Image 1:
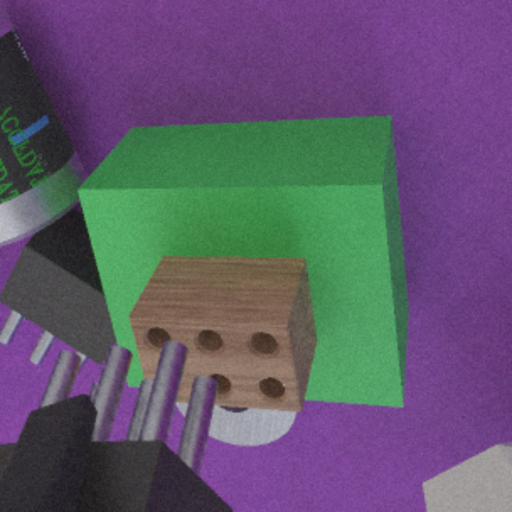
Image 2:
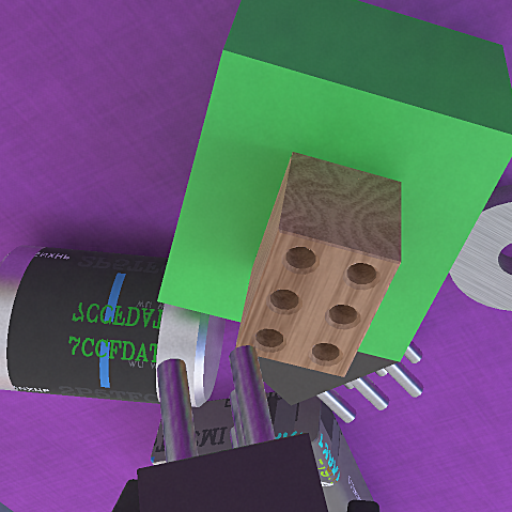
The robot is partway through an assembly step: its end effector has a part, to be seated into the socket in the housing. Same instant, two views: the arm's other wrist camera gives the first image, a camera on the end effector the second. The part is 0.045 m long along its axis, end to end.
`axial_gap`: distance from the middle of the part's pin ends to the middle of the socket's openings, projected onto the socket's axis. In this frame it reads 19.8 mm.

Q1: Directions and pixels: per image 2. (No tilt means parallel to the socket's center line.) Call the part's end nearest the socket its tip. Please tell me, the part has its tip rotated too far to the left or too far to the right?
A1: Too far to the left.

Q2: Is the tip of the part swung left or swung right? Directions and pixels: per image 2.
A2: It's swung left.

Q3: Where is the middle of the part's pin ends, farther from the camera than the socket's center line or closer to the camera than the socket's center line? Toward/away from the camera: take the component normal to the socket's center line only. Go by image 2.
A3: Farther

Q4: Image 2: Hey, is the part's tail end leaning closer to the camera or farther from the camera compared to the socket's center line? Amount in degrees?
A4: 2.2° farther

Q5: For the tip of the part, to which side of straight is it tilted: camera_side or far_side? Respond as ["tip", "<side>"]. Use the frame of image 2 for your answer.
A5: ["tip", "camera_side"]

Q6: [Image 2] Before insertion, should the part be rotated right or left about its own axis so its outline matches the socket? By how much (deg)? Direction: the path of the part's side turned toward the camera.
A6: 12.9° right

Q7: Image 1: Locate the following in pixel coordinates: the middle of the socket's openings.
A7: x=213, y=364

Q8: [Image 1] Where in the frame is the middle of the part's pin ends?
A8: x=137, y=369

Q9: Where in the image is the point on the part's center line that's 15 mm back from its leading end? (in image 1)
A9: x=114, y=447

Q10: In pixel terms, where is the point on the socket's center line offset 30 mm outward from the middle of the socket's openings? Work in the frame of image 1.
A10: x=170, y=478

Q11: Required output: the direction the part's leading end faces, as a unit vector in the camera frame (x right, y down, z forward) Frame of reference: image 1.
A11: [0.20, -0.67, 0.71]

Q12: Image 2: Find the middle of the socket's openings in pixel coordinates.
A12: x=313, y=309

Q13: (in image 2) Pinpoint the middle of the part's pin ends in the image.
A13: x=208, y=400

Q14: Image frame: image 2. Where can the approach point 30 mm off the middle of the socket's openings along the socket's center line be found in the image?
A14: x=297, y=449

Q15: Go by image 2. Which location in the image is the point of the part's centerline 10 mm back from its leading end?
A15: x=217, y=452

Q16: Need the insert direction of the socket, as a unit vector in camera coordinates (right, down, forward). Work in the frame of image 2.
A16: [0.05, -0.55, 0.83]

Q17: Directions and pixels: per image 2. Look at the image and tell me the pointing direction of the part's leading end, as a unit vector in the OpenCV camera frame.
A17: [-0.27, -0.61, 0.75]

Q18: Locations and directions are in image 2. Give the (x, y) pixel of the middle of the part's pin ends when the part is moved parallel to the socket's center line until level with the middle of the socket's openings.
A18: x=228, y=314

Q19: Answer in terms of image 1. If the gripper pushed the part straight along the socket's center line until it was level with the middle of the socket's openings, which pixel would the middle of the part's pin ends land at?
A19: x=169, y=305

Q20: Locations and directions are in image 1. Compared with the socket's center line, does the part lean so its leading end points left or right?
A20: Left
